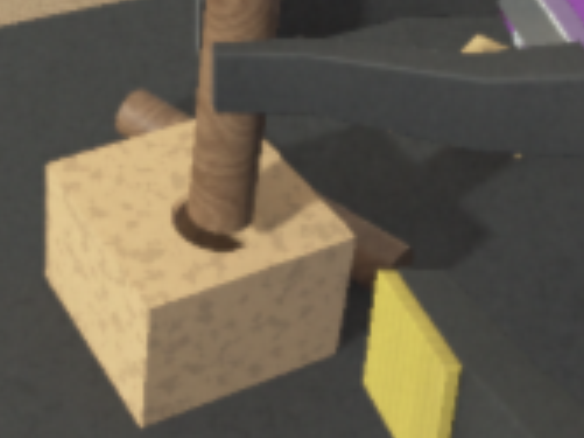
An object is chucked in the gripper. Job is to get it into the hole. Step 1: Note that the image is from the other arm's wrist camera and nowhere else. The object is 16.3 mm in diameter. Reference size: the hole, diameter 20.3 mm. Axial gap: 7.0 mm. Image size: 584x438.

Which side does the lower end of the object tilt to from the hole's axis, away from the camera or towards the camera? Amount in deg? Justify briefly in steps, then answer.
Lower end at [220, 211]
50 mm back along its center line: [238, 44]
If it were straight, that would be at [237, 49]
The difference has a component of 5.0 px away from the camera
At about 2.57 px/mm, that's 5.0 / 2.57 = 1.9 mm
Its tail end leans asin(1.9 / 50) = 2° that way, so its lower end points towards the camera
Answer: Towards, 2°

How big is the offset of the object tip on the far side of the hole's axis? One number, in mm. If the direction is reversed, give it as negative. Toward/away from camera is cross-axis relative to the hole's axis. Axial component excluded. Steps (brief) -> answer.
Lower end at [220, 211], hole at [215, 219]
Gap along the axis ≈ 7.0 mm
Pushed straight in, it lands at [218, 231]
Its miss has a component of 11.7 px towards the camera
Scale that way ≈ 2.8 px/mm
Offset = 11.7 / 2.8 = 4.2 mm
Answer: -4.2

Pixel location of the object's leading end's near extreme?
[218, 233]

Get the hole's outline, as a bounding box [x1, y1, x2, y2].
[175, 191, 256, 248]

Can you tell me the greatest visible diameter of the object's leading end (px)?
67 px

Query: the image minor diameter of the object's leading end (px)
43 px

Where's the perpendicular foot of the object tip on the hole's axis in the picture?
[217, 198]
